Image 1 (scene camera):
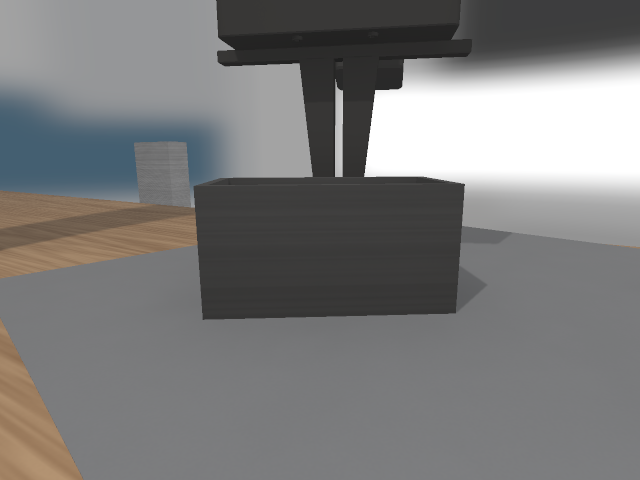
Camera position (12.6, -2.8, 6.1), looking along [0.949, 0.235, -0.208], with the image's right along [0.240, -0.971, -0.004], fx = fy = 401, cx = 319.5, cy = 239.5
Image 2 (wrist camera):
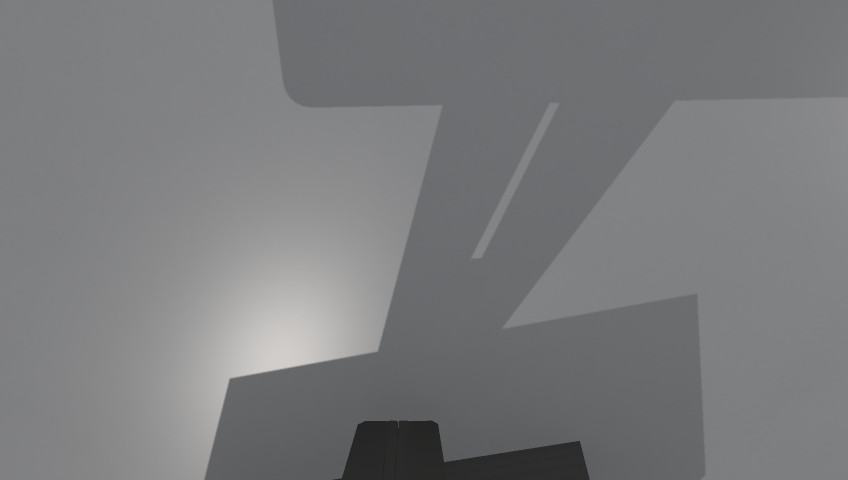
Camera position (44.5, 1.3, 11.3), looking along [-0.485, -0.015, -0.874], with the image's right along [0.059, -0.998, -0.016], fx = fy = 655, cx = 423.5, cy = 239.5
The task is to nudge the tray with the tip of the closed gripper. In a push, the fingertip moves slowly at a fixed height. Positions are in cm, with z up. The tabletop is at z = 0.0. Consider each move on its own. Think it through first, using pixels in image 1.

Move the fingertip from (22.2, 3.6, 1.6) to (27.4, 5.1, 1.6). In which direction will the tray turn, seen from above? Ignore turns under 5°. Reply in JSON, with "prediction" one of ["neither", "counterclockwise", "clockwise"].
Center of mass: (326, 247)
Path: (184, 313) to (220, 264)
Looking along the push, its line passes 4.5 cm left of the center of mass.
Pushing on the left turns it clockwise.
Answer: {"prediction": "clockwise"}

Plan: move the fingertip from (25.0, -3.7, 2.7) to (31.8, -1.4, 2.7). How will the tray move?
Center of mass: (326, 247)
Path: (444, 266) to (388, 226)
Looking along the push, its line passes 3.1 cm right of the center of mass.
Pushing on the right turns it counterclockwise.
Answer: It slides, and turns counterclockwise by about 45° (seen from above).

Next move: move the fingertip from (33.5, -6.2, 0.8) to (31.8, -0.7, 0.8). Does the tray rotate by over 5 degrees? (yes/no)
Center of mass: (326, 247)
Path: (486, 261) to (371, 263)
Looking along the push, its line passes 2.0 cm right of the center of mass.
Pushing on the right turns it counterclockwise.
Answer: yes

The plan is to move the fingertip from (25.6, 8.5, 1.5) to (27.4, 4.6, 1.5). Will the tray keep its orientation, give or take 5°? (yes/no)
Center of mass: (326, 247)
Path: (122, 273) to (231, 266)
The line of the push goes through the center of mass.
That leaves almost no lever to turn it.
Answer: yes

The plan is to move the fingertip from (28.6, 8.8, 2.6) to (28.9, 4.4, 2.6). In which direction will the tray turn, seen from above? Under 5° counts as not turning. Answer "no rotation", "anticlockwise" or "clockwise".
Center of mass: (326, 247)
Path: (159, 232) to (250, 234)
The line of the push goes through the center of mass.
That leaves almost no lever to turn it.
Answer: no rotation
